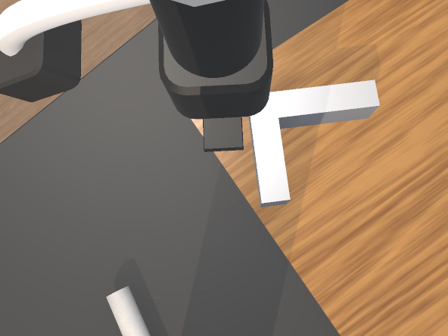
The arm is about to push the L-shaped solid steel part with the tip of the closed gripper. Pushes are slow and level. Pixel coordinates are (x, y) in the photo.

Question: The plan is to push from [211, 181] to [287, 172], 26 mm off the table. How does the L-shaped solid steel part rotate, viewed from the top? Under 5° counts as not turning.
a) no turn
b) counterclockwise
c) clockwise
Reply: b
